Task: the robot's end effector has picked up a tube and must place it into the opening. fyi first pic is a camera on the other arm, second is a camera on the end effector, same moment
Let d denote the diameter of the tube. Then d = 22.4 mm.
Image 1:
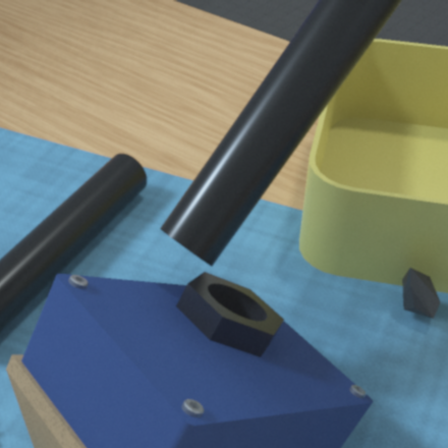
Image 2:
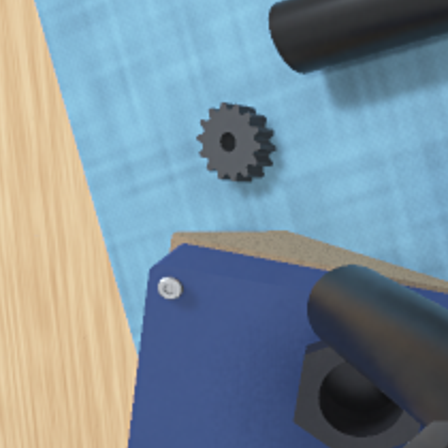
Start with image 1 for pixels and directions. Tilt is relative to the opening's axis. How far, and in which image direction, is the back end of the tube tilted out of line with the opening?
8° to the right
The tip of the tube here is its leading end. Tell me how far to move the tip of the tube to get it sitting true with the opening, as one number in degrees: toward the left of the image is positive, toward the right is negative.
-8°
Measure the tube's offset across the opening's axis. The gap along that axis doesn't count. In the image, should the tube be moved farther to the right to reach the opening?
Yes
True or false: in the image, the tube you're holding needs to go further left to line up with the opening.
False
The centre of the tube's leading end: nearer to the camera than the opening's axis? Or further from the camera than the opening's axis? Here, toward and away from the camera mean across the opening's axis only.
further
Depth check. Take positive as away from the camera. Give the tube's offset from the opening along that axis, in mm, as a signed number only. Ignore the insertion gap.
+10.5
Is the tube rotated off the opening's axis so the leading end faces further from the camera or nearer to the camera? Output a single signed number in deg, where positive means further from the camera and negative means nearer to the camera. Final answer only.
-17
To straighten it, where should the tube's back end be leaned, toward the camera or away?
It should be leaned toward the camera.
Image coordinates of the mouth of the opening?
[237, 301]
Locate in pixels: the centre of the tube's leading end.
[186, 248]
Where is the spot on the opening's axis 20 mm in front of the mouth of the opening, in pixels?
[265, 251]
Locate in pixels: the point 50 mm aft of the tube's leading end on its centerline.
[271, 127]
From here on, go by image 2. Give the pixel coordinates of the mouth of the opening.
[362, 398]
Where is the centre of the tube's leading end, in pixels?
[351, 307]
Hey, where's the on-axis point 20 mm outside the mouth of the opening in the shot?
[361, 424]
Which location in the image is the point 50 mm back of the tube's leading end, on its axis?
[426, 357]
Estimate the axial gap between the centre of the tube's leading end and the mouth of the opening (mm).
4.9 mm
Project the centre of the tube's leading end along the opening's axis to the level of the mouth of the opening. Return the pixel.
[352, 303]
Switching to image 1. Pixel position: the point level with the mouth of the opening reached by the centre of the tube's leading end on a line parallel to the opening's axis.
[180, 259]
